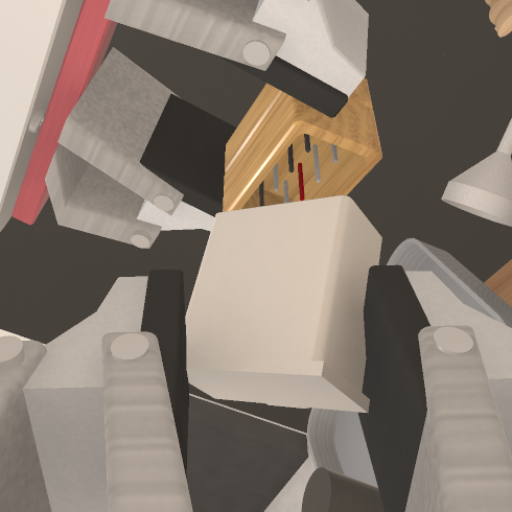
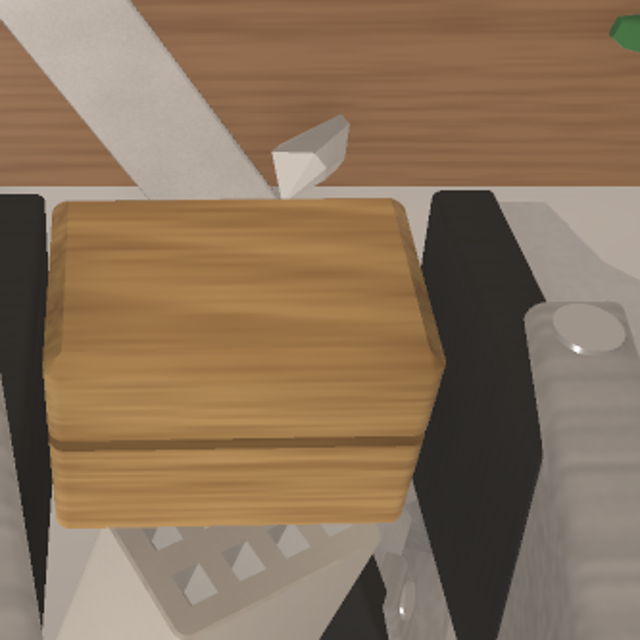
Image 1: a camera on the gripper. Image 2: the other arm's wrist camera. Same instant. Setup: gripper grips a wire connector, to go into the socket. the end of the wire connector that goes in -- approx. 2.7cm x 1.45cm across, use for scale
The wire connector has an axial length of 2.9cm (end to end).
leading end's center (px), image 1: (296, 225)
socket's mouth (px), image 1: (297, 191)
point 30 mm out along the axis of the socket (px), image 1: (306, 328)
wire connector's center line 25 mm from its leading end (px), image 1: (266, 361)
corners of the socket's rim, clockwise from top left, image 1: (301, 131), (370, 159), (294, 240), (232, 219)
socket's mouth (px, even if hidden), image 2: (222, 434)
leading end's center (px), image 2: (248, 524)
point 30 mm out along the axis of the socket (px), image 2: (209, 584)
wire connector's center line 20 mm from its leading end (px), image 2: (191, 634)
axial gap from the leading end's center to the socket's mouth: 11.8 mm
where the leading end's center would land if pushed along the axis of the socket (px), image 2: (256, 459)
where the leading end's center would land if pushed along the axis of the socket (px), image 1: (293, 177)
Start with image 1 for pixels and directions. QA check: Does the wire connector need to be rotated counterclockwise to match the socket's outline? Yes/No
Yes
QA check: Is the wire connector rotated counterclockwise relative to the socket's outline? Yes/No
No
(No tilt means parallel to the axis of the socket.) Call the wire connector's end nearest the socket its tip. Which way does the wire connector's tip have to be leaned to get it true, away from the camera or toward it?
Away
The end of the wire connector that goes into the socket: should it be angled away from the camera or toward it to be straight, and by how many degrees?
Away from the camera, 9.2°
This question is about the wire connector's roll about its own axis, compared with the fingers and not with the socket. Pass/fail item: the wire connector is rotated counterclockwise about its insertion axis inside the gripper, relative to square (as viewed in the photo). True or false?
True
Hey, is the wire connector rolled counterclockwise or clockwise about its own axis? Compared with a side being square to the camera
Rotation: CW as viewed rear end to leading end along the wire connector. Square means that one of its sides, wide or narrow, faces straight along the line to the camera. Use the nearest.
counterclockwise
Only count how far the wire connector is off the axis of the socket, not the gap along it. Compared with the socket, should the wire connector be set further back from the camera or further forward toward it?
Further back
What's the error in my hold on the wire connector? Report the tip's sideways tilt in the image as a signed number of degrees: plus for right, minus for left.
13.6°
